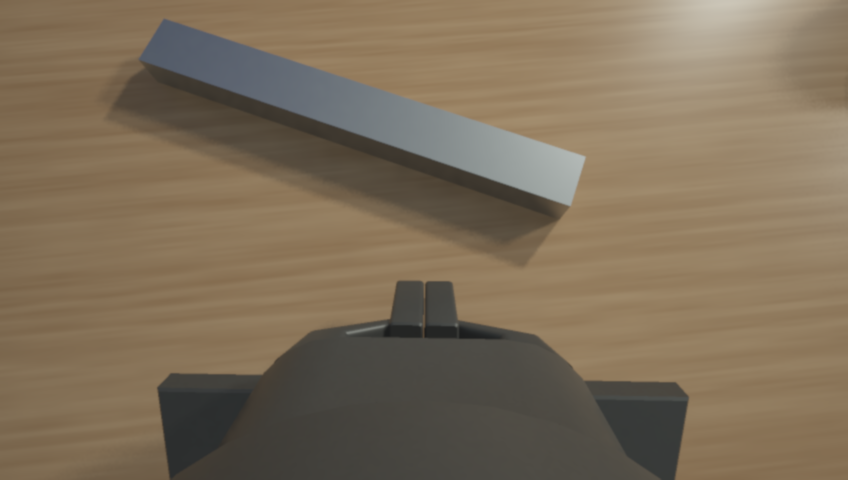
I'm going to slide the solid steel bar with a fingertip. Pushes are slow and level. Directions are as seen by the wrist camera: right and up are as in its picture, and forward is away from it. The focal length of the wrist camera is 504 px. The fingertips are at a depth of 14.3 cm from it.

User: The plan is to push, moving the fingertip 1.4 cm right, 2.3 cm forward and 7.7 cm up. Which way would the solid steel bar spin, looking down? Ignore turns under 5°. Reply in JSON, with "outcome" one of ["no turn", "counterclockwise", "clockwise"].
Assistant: {"outcome": "counterclockwise"}
